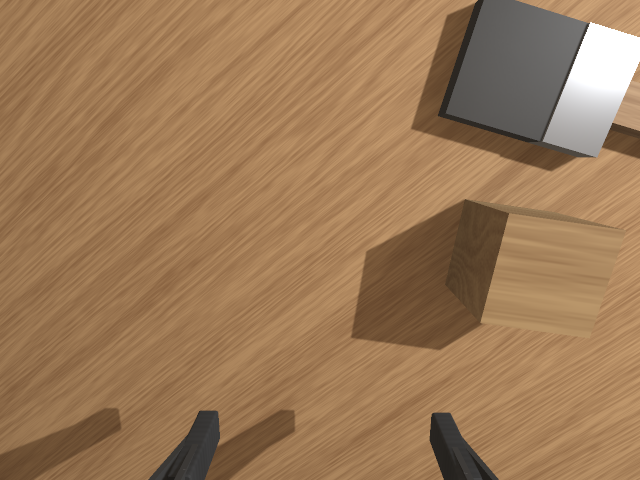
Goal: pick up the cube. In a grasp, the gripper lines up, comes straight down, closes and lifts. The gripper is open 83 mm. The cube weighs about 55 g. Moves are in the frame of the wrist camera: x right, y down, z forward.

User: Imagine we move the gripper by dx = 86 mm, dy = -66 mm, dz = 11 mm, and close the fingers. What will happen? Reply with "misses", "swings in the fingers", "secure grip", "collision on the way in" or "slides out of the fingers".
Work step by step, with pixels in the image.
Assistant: Open fingertips: [427, 255] and [624, 256]
Their height above the table: 31 mm
Way in: clear.
The fingers overlap it by 14 mm from their tips.
Width at the pads: 46 mm
Once gripped, the pads press on it about 5° from head-on.
Weight: about 55 g
Center of mass: [521, 261], 5 mm horizontally from the middle of where it's gripped
The pads can hold that.
Answer: secure grip
